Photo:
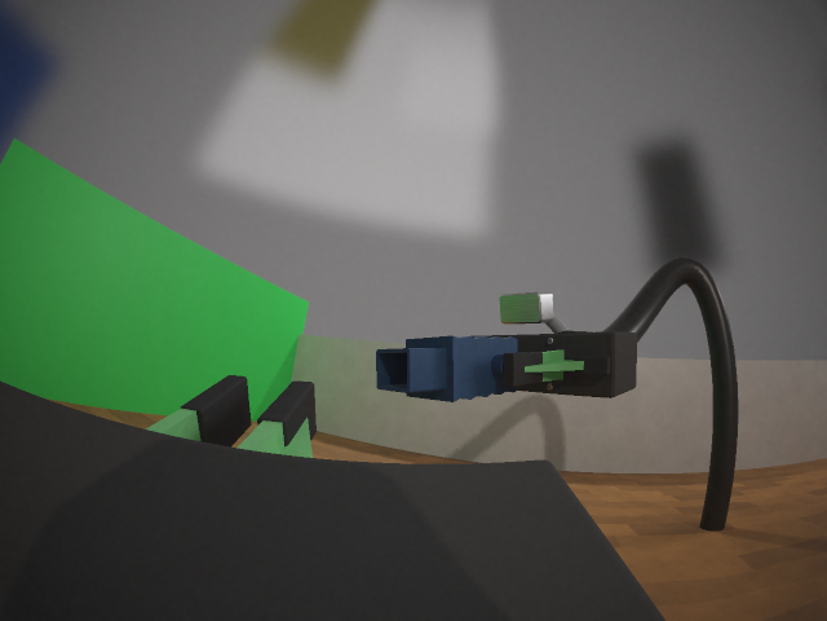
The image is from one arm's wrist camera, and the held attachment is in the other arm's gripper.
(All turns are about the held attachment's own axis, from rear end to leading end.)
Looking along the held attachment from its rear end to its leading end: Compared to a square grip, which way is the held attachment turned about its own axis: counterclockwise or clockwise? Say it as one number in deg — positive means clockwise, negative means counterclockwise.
2
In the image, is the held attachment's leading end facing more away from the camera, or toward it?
toward
